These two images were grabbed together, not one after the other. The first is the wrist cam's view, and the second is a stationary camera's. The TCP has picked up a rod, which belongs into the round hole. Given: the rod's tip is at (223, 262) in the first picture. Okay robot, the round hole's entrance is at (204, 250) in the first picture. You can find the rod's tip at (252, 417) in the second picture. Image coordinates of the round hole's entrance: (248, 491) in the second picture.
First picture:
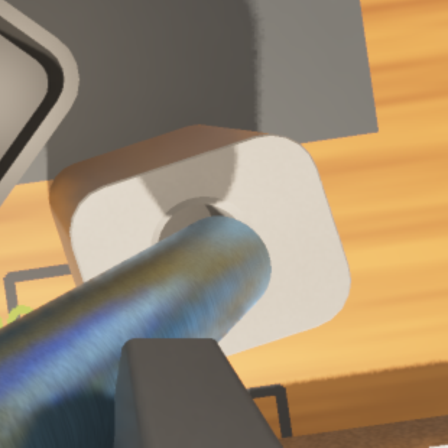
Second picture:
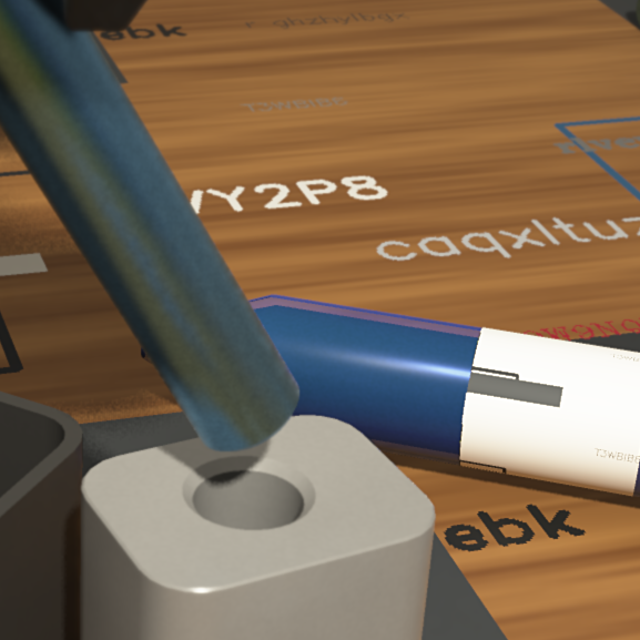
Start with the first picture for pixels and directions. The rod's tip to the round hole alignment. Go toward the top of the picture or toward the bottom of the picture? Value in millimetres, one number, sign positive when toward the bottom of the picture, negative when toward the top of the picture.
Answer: 0

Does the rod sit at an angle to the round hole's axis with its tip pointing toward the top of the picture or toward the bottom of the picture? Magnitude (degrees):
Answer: up, 2 degrees

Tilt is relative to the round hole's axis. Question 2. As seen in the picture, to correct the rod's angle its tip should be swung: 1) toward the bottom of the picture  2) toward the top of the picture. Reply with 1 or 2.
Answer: 1

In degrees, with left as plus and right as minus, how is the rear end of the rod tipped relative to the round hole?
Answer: +29°
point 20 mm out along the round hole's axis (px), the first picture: (240, 275)
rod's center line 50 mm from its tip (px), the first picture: (96, 359)
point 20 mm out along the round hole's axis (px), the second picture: (256, 360)
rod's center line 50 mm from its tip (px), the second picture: (64, 111)
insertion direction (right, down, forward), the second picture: [-0.04, 0.88, 0.48]
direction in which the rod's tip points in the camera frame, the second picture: [0.44, 0.73, 0.52]
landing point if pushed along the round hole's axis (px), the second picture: (248, 491)
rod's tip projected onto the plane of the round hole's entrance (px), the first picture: (204, 249)

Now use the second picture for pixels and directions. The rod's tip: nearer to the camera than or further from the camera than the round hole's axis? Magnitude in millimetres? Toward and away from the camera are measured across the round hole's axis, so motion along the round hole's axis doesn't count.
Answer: 0 mm
